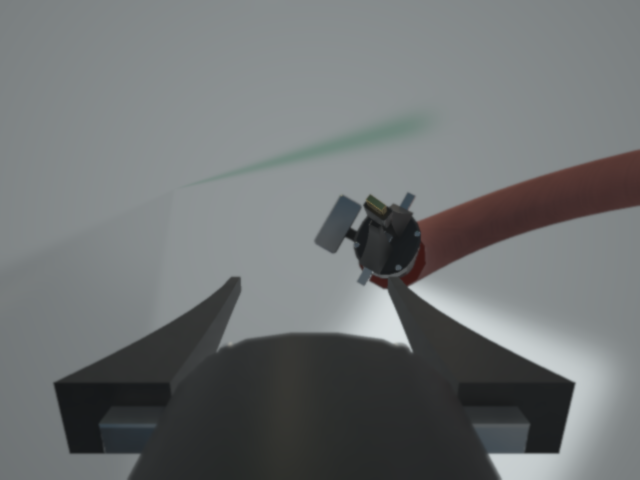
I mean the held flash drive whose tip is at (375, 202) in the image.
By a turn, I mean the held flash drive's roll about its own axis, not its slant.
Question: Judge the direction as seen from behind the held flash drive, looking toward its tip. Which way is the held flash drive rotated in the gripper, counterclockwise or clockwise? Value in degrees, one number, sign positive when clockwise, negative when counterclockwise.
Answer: -9
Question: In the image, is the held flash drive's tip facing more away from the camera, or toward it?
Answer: Toward
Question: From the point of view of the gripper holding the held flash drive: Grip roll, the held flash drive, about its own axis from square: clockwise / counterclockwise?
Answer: Counterclockwise
